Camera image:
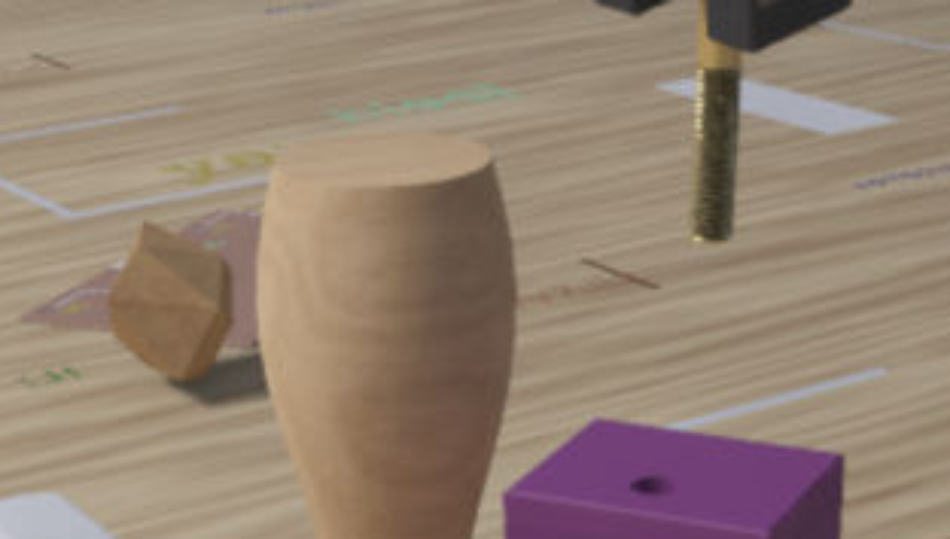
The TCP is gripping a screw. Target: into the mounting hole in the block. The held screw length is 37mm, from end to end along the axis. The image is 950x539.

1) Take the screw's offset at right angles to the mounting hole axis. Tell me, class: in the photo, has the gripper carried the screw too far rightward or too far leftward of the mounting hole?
It has carried it too far rightward.
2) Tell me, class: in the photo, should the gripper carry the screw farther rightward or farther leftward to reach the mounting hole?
It should carry it farther leftward.
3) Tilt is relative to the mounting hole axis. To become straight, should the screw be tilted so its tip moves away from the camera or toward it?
It should be tilted so its tip moves toward the camera.
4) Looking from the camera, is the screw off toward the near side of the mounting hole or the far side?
Far side
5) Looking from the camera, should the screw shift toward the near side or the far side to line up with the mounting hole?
Near side
